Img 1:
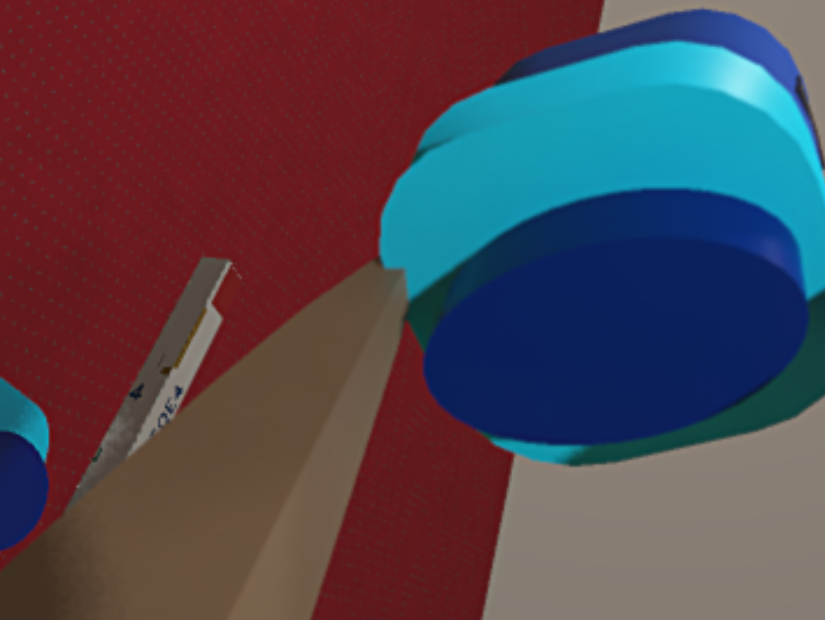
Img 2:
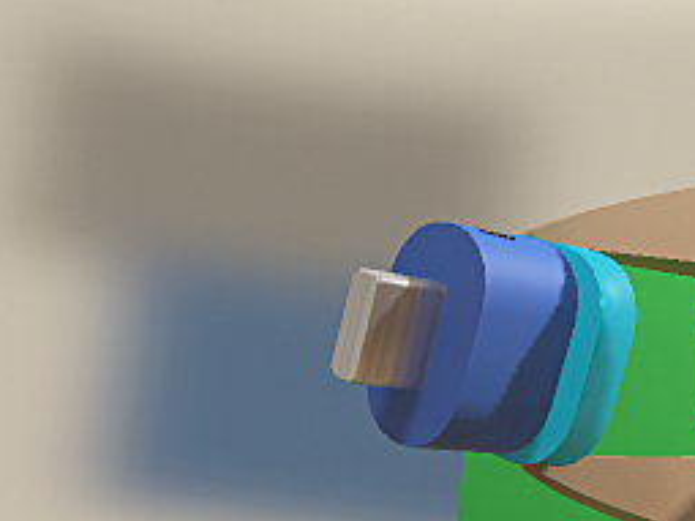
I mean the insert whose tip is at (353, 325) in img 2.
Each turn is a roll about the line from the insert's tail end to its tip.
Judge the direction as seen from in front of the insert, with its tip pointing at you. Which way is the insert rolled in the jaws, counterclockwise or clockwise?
Clockwise
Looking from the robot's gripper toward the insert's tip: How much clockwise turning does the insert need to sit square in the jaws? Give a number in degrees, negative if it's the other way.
+18
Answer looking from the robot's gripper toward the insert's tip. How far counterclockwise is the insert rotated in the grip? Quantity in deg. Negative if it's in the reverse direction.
+18
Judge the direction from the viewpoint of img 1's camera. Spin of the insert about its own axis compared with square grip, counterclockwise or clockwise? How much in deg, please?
Counterclockwise, 18°
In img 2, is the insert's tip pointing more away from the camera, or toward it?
Toward
